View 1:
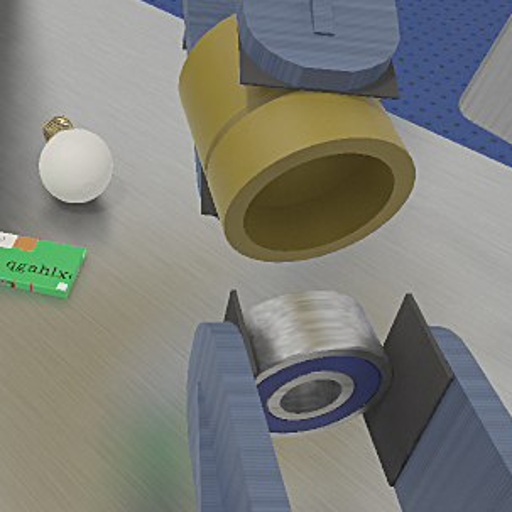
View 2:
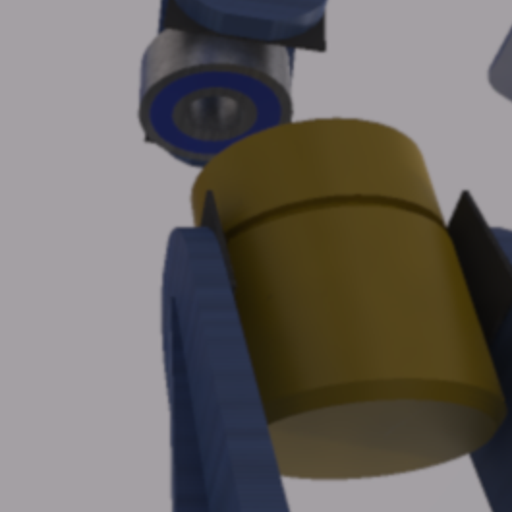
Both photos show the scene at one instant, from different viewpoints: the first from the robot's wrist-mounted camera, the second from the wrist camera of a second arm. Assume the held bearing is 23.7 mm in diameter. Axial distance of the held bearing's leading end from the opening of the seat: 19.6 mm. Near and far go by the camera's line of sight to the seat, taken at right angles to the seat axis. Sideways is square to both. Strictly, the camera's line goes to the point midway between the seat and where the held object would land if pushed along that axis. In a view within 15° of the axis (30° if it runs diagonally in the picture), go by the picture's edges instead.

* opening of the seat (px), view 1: (317, 206)
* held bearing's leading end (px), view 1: (288, 341)
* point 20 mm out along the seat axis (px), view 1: (362, 310)
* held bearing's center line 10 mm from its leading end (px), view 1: (310, 396)
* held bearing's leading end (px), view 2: (214, 115)
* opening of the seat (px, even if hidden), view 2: (304, 188)
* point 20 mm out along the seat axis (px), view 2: (278, 76)
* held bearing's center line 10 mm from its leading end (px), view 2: (213, 68)
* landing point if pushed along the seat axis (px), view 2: (232, 222)
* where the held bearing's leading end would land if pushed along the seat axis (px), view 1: (252, 240)

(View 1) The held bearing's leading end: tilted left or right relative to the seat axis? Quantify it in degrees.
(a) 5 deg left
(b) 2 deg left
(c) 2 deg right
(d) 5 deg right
b

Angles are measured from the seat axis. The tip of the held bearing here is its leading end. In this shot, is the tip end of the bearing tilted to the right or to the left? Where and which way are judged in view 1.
It's tilted to the left.

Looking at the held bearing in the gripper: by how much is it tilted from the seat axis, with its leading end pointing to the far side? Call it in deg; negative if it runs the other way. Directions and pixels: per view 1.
6

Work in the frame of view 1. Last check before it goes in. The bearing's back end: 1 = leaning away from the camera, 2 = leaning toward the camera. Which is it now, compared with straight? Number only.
2

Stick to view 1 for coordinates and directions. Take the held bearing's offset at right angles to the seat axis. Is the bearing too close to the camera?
No.

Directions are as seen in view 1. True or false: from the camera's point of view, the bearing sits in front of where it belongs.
False
